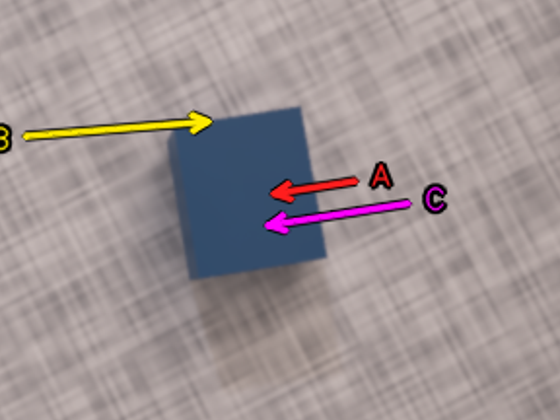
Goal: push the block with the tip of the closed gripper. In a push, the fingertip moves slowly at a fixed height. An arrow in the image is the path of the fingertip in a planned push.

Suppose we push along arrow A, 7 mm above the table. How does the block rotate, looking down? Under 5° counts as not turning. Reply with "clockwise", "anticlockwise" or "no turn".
no turn
